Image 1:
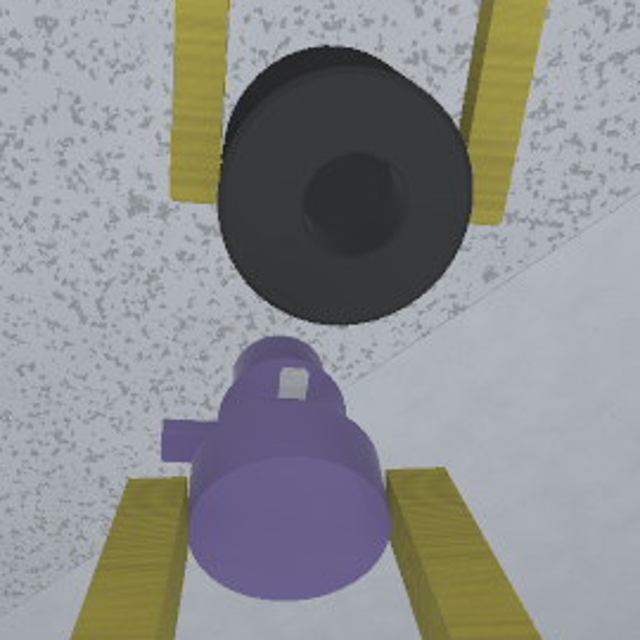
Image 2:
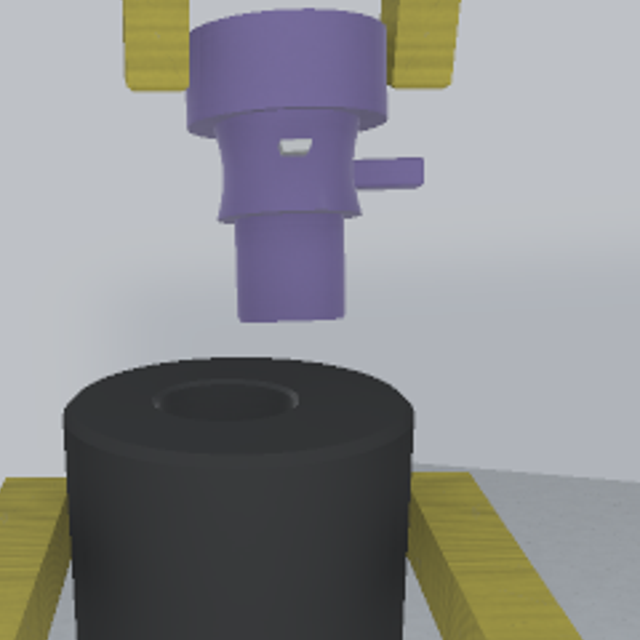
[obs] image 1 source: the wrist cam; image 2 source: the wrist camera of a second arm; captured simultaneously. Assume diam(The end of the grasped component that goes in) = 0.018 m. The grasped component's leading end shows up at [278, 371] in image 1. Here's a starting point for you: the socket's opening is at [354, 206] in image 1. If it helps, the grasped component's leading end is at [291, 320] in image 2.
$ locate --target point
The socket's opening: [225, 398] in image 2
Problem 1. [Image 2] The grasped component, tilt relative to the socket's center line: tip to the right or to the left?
right
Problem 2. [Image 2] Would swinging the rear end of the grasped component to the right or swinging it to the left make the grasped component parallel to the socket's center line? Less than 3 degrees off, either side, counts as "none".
none
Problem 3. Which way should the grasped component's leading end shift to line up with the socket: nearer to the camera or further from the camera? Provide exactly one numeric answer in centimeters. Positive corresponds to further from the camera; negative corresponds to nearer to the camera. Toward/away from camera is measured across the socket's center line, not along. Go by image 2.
-3.31
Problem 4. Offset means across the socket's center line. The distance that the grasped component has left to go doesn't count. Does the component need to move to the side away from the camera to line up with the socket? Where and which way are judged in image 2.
No
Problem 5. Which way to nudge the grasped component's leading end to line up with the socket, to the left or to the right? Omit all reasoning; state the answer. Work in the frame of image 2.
left
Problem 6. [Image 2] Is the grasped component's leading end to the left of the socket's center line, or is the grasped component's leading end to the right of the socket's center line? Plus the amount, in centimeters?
right, 0.98 cm
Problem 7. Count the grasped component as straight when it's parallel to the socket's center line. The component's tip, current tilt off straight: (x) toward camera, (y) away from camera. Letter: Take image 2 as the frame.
x
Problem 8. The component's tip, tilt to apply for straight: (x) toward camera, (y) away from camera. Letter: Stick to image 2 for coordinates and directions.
y
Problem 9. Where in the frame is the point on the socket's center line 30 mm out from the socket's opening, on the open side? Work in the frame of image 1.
[375, 253]
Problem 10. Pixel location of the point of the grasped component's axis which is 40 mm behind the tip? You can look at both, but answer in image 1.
[287, 511]
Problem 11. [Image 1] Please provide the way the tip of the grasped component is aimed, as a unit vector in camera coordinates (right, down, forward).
[-0.02, -0.64, 0.77]
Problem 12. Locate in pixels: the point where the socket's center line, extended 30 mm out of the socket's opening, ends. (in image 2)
[224, 173]
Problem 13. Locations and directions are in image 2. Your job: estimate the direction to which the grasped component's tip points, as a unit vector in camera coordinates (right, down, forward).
[0.04, 0.99, 0.13]
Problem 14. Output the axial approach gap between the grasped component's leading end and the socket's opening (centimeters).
0.37 cm
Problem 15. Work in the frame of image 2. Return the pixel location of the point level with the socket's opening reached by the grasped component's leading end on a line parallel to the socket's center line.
[291, 341]
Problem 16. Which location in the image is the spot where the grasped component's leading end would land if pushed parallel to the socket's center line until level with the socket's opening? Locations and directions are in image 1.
[277, 364]
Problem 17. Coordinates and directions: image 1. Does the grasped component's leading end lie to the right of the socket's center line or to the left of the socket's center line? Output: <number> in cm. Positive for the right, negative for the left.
-2.07
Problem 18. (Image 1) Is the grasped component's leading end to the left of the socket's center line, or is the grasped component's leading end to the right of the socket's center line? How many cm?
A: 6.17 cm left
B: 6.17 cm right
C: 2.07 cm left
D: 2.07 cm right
C
